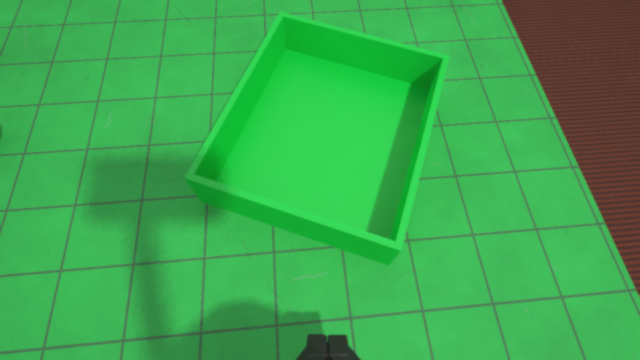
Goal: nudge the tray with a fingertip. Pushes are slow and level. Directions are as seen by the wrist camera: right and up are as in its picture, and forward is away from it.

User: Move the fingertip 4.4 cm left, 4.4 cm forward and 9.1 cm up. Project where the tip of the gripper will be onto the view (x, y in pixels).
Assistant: (251, 160)

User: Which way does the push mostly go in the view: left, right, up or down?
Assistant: up

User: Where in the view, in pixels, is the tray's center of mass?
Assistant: (328, 131)

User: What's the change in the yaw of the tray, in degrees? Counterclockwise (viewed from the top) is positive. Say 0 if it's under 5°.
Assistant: -18
